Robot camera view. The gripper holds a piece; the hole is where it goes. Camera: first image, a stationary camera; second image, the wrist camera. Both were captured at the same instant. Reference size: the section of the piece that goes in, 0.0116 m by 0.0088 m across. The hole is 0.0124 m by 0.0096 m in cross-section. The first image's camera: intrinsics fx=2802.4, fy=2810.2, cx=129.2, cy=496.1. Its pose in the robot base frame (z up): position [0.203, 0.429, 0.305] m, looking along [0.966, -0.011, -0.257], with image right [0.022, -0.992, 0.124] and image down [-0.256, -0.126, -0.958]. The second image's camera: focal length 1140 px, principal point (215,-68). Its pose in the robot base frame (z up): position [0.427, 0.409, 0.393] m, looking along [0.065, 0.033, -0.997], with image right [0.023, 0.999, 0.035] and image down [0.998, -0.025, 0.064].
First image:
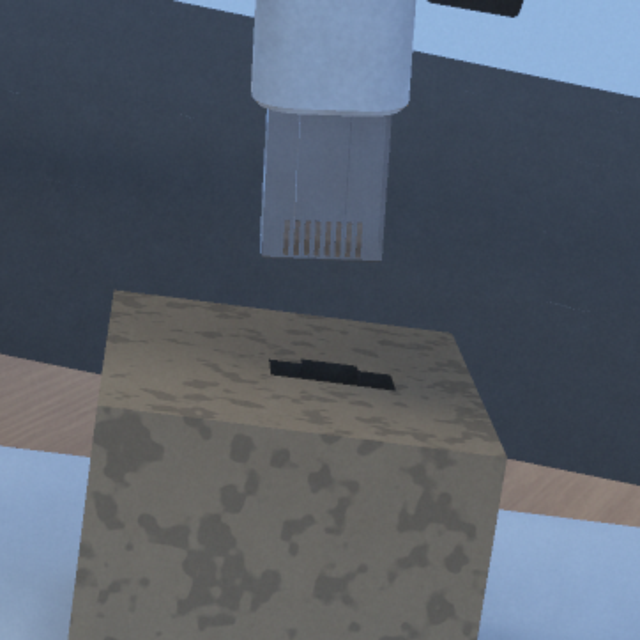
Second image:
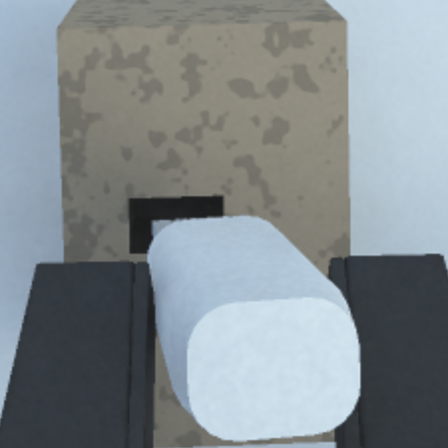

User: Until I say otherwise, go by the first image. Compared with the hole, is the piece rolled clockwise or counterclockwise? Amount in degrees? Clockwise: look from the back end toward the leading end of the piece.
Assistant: 0°
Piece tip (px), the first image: (320,250)

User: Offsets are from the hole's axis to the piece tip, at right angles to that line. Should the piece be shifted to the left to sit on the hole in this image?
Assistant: No

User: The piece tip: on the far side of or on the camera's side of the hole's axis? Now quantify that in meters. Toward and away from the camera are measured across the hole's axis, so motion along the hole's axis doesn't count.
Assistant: Camera's side, 0.002 m
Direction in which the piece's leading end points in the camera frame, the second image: [-0.12, 0.09, 0.99]
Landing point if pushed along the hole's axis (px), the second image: (199,213)
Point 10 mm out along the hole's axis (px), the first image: (346,275)
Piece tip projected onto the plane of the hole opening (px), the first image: (302,374)
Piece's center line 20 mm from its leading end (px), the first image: (332,48)
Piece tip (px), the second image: (202,245)
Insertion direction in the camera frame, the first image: [-0.12, 0.96, 0.26]

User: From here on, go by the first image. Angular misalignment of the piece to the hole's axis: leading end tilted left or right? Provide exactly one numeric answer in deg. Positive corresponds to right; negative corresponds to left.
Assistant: 4

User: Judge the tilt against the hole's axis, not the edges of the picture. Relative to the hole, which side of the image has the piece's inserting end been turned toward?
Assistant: Right

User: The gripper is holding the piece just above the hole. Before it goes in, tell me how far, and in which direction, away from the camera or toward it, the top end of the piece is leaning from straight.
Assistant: 9 degrees, toward the camera

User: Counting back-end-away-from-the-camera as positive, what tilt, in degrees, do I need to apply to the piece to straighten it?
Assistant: 9 degrees
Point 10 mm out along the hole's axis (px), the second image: (177,251)
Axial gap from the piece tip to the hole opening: 0.012 m
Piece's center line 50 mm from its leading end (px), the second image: (274,368)
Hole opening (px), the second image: (176,224)
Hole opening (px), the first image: (331,374)

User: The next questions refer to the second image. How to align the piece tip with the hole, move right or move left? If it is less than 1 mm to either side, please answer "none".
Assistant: Left
